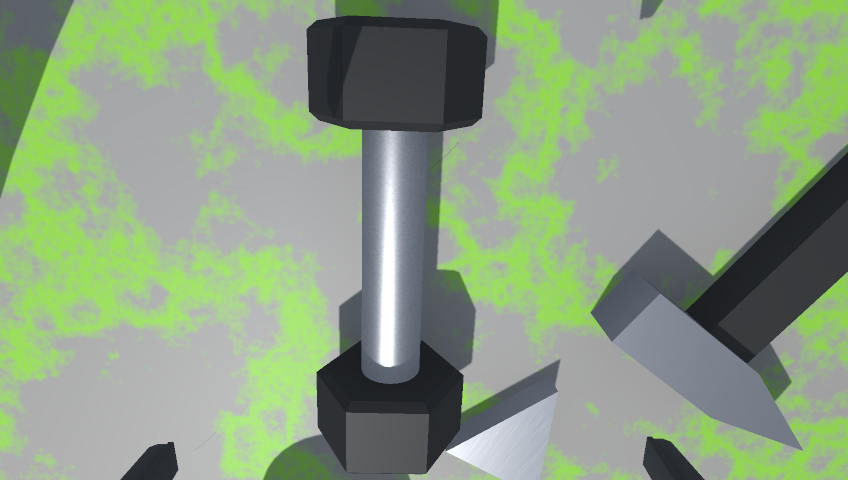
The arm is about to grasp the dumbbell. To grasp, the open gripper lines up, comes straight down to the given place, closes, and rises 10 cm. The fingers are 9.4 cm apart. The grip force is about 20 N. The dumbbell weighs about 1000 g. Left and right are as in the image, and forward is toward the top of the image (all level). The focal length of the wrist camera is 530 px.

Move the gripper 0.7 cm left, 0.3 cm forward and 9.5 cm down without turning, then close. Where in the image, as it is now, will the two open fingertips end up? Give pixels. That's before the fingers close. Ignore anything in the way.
(264, 268) and (519, 267)

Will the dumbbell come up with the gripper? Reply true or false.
false

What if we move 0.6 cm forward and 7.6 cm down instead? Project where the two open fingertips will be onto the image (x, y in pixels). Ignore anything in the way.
(272, 282) and (553, 281)

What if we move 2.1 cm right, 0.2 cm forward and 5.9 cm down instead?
(326, 314) and (632, 313)

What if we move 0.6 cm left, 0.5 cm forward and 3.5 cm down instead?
(207, 345) and (567, 343)

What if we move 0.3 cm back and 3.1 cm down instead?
(228, 382) and (593, 379)
